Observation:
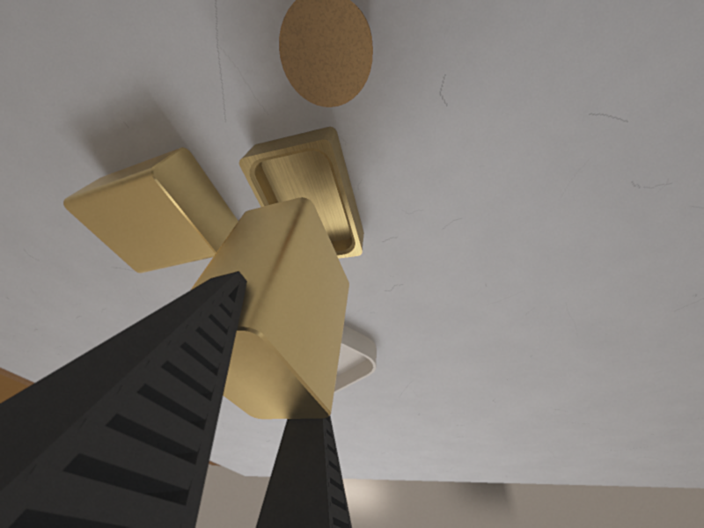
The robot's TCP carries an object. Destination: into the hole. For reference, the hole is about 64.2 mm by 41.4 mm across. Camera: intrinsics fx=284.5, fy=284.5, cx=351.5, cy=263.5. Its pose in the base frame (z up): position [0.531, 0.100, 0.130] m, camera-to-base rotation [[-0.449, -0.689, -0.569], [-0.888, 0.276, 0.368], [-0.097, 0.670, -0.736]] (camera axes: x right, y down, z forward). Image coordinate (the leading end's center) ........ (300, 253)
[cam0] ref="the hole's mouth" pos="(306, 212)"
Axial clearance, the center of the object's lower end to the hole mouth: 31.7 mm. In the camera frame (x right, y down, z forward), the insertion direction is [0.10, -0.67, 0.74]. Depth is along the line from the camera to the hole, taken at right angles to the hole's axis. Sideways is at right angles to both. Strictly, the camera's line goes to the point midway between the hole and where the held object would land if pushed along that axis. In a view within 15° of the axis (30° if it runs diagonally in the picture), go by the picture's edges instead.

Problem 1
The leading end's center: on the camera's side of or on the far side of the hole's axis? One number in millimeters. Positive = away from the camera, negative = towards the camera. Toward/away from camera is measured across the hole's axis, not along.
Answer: 1.8

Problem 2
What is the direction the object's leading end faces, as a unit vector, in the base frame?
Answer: [0.00, 0.00, -1.00]

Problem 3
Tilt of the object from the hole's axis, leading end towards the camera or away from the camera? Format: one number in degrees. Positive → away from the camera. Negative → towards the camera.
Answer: 0

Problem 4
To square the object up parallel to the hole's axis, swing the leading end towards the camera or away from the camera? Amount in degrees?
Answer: 0°

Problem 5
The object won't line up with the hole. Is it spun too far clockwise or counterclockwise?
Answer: It's spun 4° too far counterclockwise.

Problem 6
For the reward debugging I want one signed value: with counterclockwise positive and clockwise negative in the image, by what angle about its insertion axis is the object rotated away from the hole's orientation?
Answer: 4°

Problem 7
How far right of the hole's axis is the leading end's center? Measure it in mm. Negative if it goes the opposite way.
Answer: 4.7

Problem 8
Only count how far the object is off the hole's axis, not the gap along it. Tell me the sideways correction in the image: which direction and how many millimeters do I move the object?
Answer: Left, 4.7 mm

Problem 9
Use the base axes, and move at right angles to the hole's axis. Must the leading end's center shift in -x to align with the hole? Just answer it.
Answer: no

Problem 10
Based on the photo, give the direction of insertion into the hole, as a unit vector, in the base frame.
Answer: [0.00, 0.00, -1.00]

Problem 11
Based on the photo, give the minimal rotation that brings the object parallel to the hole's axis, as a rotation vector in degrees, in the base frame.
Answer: [0, 0, 0]

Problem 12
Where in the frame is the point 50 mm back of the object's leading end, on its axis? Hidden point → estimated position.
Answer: (269, 341)

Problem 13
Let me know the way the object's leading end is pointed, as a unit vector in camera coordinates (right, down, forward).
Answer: [0.10, -0.67, 0.74]

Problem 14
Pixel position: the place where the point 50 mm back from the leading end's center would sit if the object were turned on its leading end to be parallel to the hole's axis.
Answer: (269, 341)

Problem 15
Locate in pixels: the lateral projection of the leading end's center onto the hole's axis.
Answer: (292, 247)

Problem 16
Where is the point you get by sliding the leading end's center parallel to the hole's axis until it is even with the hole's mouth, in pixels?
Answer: (313, 218)
